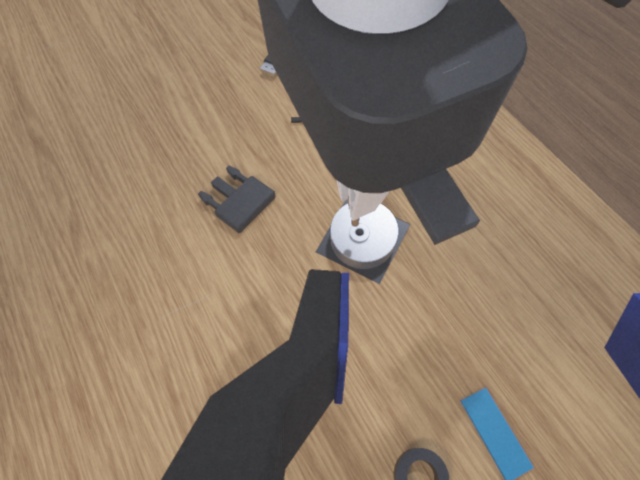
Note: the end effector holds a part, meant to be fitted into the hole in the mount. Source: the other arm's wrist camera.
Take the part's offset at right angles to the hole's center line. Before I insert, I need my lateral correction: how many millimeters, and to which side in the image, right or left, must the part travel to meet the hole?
3.5 mm, right
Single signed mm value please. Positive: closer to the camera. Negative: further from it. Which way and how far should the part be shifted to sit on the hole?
-1.9
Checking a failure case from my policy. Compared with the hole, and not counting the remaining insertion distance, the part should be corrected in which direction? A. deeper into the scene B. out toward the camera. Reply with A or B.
A
